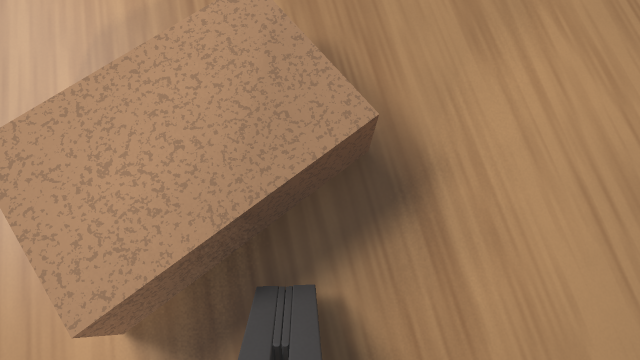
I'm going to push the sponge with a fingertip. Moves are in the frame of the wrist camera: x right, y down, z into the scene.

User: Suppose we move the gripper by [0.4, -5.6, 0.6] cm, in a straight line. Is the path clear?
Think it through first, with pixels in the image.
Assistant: Path of the gripper's tip: [286, 299] to [301, 124]
Height above the table: 0.5 cm to 1.8 cm
After 2.2 cm, a finger hits the sponge at [263, 215].
Answer: No.
